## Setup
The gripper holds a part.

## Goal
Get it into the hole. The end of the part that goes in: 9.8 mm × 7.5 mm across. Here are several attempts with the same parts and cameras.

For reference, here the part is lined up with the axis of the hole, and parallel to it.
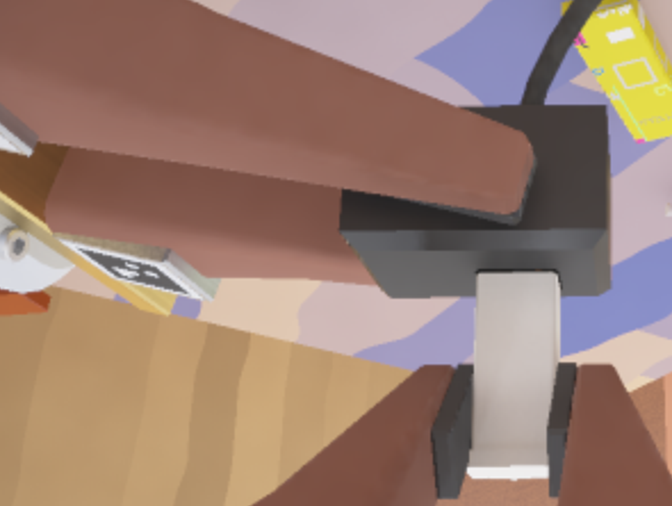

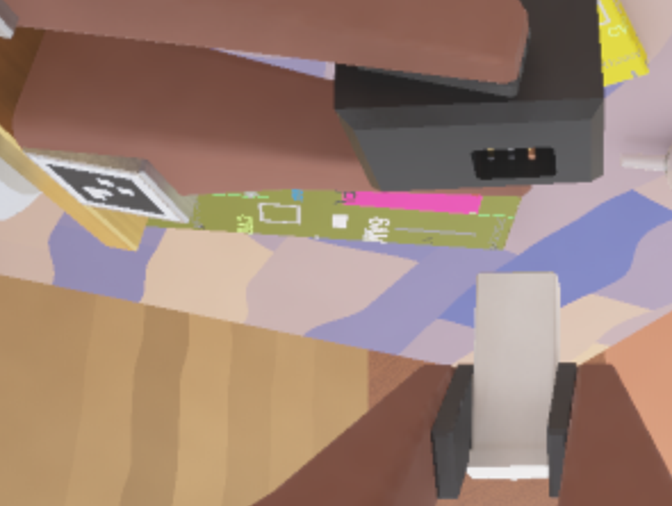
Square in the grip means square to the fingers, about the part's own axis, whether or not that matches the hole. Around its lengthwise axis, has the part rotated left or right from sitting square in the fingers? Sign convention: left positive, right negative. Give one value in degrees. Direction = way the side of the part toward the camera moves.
0
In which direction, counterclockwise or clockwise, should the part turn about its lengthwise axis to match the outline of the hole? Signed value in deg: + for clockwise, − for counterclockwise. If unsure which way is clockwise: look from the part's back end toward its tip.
3
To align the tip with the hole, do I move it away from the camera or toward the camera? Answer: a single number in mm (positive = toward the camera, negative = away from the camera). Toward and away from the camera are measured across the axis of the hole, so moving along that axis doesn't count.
3.8
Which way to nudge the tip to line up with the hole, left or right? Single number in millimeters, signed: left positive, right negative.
-0.1
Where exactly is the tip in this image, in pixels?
(519, 281)
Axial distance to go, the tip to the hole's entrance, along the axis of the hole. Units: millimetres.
14.2 mm

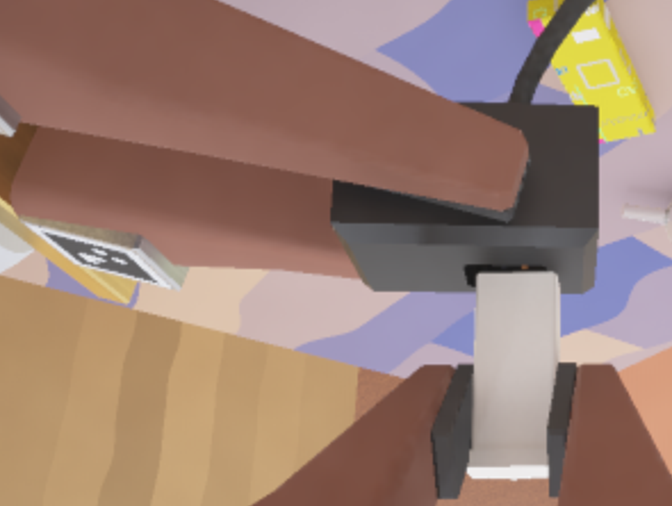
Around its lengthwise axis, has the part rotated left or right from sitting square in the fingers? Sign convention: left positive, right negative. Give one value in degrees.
0
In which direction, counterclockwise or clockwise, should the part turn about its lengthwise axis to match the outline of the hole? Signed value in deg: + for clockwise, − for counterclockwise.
4
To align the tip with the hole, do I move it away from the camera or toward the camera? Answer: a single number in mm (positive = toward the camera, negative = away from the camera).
-0.9
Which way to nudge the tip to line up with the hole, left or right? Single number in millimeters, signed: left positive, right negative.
1.6
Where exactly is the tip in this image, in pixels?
(519, 281)
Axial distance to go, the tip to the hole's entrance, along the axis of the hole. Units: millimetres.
0.9 mm

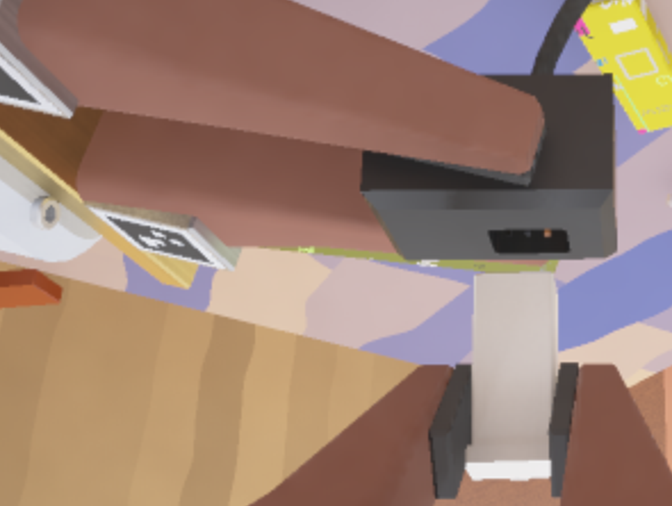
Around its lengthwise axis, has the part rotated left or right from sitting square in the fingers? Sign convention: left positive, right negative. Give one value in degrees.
0
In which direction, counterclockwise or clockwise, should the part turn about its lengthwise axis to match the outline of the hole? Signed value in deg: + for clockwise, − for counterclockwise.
0
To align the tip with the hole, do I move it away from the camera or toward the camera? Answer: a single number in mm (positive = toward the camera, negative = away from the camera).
-3.8
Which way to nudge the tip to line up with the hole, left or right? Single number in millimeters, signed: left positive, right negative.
-1.5
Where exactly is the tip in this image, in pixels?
(516, 283)
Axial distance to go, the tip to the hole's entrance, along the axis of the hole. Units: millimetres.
7.3 mm

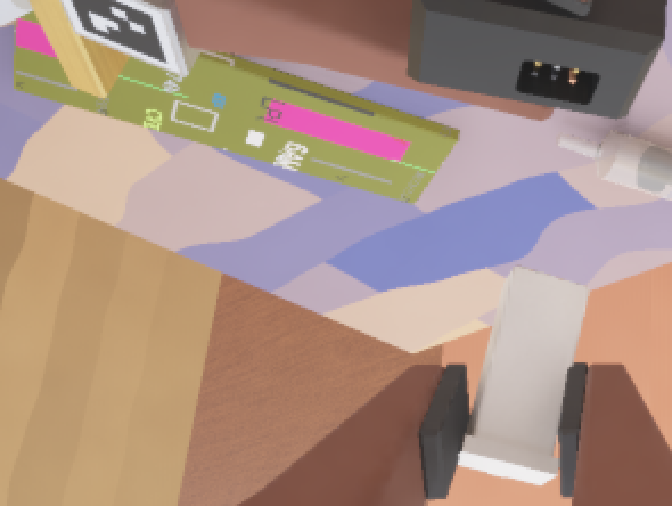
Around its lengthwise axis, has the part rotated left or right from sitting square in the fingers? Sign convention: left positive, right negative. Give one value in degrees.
-19
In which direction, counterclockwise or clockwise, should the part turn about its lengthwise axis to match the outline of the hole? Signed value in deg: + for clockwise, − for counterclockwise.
-4
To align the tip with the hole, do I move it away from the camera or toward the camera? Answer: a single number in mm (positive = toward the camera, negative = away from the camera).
1.9
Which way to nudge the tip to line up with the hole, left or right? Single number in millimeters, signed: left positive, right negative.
0.7
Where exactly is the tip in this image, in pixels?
(546, 284)
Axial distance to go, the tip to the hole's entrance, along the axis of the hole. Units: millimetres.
27.5 mm

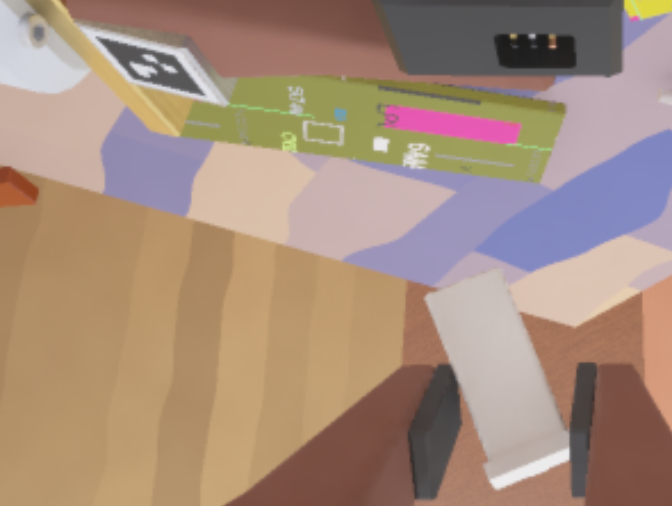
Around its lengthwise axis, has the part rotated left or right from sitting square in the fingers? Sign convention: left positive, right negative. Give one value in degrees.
-2
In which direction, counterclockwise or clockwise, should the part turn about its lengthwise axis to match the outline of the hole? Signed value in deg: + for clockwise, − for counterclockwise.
0
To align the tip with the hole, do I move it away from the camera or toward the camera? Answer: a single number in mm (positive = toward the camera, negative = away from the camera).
3.1
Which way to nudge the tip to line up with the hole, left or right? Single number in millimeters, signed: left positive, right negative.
-8.0
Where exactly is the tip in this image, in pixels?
(465, 289)
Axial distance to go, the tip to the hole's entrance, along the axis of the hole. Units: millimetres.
31.4 mm

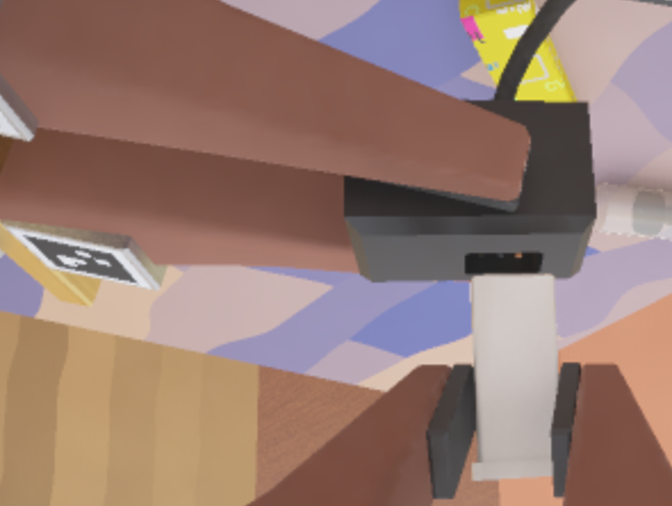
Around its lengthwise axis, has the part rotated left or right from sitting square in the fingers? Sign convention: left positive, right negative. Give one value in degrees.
-11
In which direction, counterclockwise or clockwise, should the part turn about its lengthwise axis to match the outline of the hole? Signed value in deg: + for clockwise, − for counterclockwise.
-1
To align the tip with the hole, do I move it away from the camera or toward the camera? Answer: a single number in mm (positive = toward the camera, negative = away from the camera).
-10.8
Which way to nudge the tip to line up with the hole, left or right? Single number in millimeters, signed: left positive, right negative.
0.9
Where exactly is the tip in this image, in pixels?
(511, 279)
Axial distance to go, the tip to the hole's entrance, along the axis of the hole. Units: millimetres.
6.3 mm

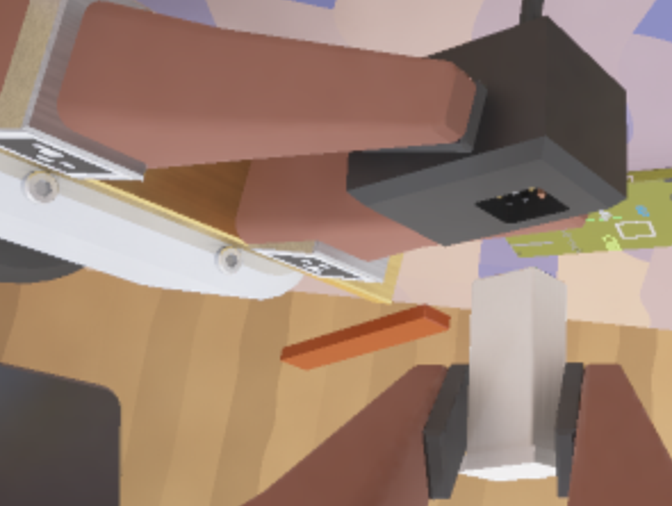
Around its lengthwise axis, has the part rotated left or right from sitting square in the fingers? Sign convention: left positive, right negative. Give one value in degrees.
30
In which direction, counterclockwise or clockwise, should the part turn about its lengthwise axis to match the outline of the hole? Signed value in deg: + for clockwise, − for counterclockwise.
2
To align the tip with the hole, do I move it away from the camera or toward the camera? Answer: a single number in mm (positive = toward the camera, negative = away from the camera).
-2.1
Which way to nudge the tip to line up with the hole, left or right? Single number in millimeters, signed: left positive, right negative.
-0.1
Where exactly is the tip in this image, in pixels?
(519, 281)
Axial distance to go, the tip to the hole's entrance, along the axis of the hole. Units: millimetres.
11.1 mm
